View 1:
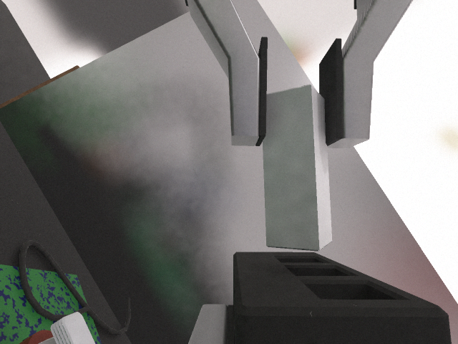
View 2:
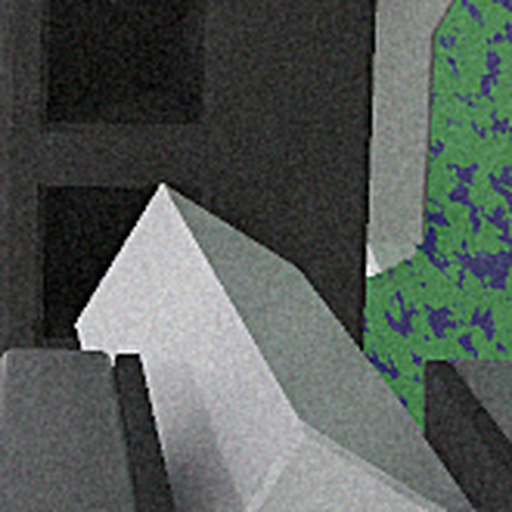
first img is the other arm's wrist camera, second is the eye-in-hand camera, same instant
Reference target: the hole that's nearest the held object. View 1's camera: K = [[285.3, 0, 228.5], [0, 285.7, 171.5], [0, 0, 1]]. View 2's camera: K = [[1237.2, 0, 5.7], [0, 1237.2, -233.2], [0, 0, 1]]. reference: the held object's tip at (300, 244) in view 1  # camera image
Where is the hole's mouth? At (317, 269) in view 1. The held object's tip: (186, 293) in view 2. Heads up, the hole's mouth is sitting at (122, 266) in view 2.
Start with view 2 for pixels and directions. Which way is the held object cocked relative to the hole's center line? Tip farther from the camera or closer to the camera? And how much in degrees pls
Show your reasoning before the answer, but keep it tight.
Tip at (186, 293)
30 mm back along its center line: (252, 427)
If it were straight, that would be at (242, 455)
The difference has a component of 23.4 px closer to the camera
At about 10.75 px/mm, that's 23.4 / 10.75 = 2.2 mm
Its back end leans asin(2.2 / 30) = 4° that way, so its tip points farther from the camera
Answer: 4 deg farther

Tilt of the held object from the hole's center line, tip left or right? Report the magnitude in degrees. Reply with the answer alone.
3 deg left

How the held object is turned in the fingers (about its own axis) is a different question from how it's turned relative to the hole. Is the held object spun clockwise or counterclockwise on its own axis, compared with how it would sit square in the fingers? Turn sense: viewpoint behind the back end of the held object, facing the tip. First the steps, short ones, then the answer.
Across its tip, its midline runs from (146, 360) to (226, 228)
Square in the fingers, that would run from (185, 371) to (187, 217)
So it's rolled about 31° clockwise
Answer: Clockwise

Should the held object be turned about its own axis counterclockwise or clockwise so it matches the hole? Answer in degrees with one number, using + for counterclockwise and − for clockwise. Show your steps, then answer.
Across its tip, its midline runs from (146, 360) to (226, 228)
Matched to the hole, that would run from (185, 371) to (187, 217)
So it's rolled about 31° clockwise
Answer: 31
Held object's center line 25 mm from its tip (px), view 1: (297, 175)
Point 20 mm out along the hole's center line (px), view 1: (315, 213)
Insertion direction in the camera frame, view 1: [0.00, 0.99, -0.15]
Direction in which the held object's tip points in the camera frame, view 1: [0.03, 1.00, -0.07]
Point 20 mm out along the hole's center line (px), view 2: (144, 354)
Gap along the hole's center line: 9.0 mm
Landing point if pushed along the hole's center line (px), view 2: (174, 258)
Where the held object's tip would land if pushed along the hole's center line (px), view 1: (301, 270)
